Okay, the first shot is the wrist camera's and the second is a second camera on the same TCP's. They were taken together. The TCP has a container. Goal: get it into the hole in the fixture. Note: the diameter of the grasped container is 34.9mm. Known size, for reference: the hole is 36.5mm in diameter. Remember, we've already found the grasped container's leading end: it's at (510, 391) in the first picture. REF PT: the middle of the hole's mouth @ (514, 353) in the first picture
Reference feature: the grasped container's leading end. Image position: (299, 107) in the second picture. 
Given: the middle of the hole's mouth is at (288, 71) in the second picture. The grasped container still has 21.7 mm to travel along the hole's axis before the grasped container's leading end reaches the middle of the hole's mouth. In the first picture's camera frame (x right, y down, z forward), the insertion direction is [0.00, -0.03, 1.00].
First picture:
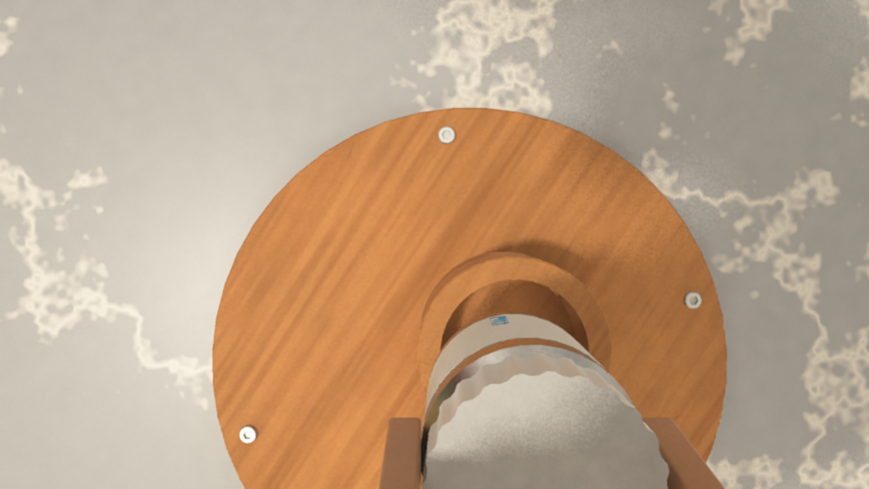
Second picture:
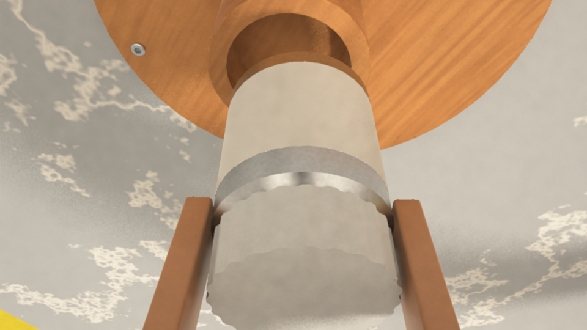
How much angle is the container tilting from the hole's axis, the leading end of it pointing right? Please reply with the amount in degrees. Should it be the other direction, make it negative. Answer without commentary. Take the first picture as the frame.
+1
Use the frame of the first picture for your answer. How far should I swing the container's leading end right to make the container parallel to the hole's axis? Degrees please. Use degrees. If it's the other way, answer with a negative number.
-1
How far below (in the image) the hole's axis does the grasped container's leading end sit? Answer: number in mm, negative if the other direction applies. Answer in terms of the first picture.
+3.8
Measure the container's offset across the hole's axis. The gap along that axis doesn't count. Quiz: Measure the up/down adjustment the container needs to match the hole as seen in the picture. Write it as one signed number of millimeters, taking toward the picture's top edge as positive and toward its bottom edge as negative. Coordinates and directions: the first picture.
+3.8 mm
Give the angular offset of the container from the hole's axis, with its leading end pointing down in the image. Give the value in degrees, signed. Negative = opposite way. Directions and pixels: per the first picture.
0
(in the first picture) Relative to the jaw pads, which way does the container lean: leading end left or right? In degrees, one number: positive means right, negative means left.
+1
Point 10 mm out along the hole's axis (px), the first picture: (519, 362)
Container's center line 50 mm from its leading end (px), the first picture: (542, 486)
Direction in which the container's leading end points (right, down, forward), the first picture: [0.03, -0.04, 1.00]
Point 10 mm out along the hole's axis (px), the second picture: (287, 92)
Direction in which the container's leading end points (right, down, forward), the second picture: [0.00, -0.71, 0.70]
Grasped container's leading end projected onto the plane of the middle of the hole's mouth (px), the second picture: (300, 60)
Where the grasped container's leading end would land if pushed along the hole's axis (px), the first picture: (500, 369)
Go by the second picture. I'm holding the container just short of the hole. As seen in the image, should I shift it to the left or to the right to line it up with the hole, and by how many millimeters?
To the left, 3.3 mm
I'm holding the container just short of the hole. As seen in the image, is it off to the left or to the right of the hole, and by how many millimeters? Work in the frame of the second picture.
To the right, 3.3 mm
